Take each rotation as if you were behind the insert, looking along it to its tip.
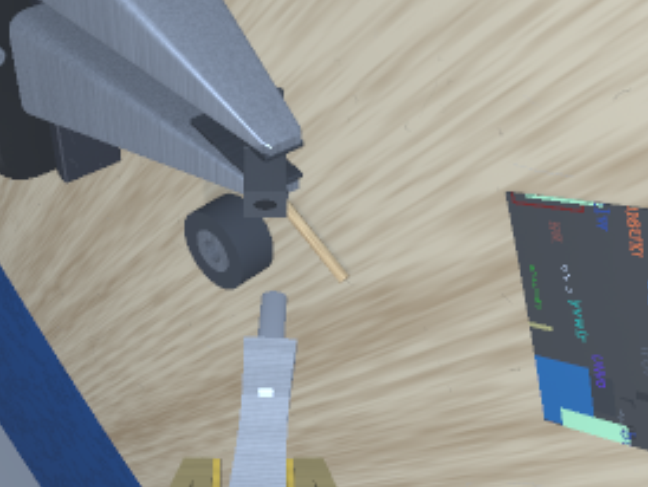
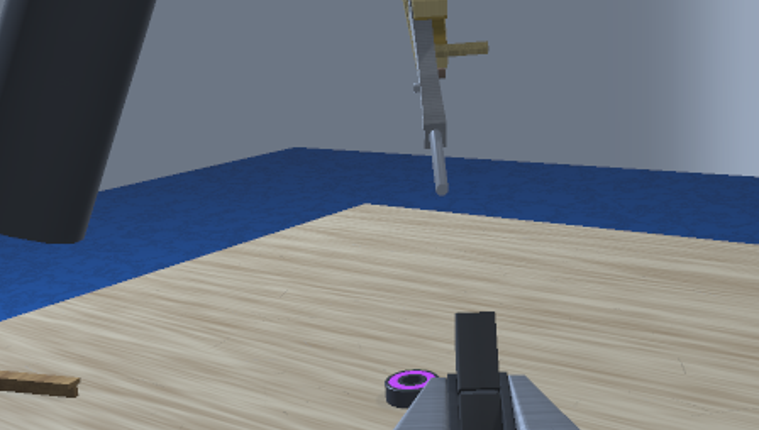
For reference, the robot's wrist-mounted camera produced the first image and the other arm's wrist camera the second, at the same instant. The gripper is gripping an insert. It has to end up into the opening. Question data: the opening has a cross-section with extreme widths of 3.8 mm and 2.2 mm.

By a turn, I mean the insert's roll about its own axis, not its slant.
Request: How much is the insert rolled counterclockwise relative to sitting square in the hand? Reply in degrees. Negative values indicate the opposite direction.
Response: 0

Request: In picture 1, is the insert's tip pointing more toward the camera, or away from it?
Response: away
